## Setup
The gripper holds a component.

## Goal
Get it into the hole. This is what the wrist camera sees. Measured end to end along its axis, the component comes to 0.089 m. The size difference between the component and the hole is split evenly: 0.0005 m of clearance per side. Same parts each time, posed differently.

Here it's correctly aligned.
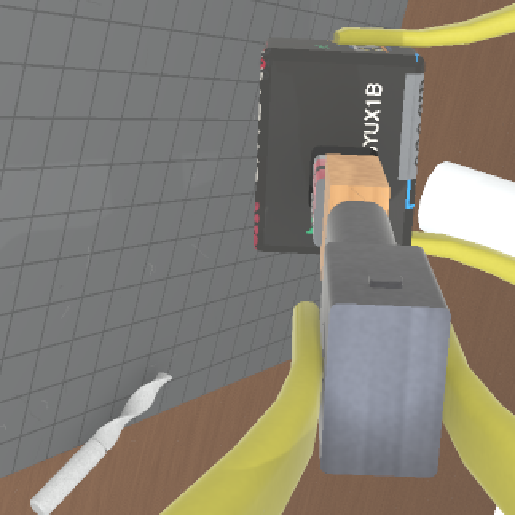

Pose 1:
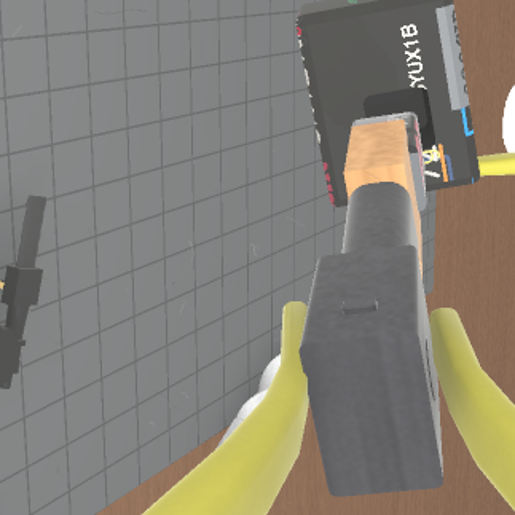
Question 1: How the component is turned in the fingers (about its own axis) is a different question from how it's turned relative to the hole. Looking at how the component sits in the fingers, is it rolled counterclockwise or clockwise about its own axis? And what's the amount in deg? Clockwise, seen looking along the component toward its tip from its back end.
counterclockwise, 13.6°
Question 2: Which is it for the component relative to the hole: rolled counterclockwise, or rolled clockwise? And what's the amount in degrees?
clockwise, 0.6°
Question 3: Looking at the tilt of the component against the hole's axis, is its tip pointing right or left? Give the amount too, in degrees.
right, 4.4°
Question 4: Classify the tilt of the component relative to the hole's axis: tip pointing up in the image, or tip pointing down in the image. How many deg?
up, 5.2°
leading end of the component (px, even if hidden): (388, 141)
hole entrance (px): (399, 122)
